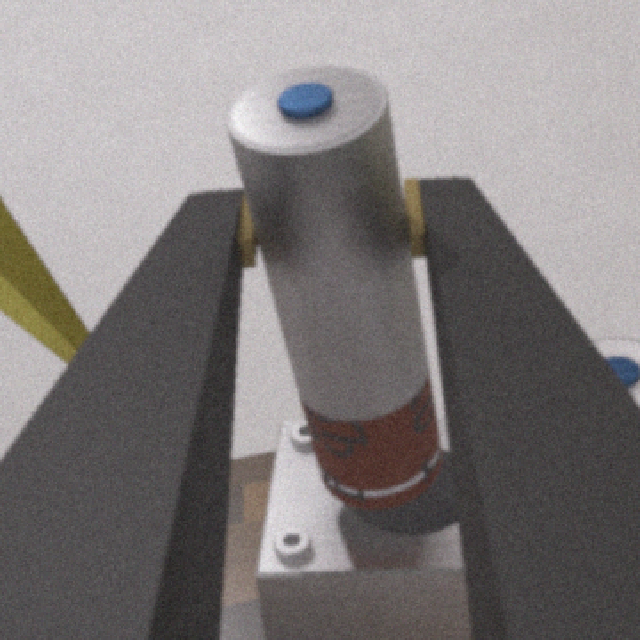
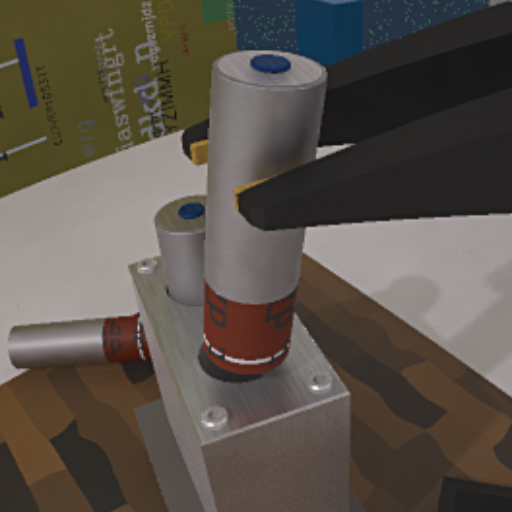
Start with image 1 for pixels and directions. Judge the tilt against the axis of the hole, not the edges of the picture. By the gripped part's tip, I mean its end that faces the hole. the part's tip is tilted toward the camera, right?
no
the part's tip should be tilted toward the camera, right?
yes
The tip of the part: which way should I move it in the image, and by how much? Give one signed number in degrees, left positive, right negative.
5.4°
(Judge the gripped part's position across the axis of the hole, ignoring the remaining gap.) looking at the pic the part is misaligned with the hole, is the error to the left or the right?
to the left
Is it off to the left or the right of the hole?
left
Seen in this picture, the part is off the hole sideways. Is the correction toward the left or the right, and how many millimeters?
Toward the right, 5.3 mm
